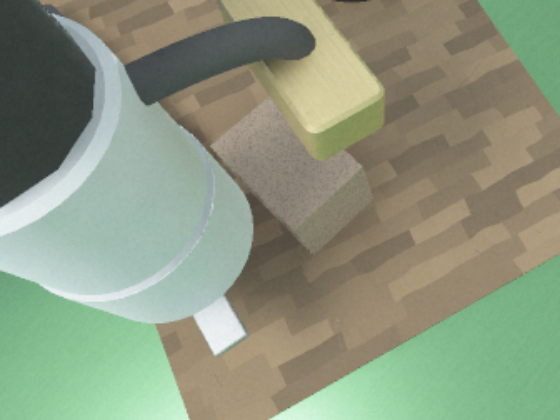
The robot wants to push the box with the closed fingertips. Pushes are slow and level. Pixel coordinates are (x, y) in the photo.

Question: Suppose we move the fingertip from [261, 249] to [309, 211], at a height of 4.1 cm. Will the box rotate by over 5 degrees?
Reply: Yes.
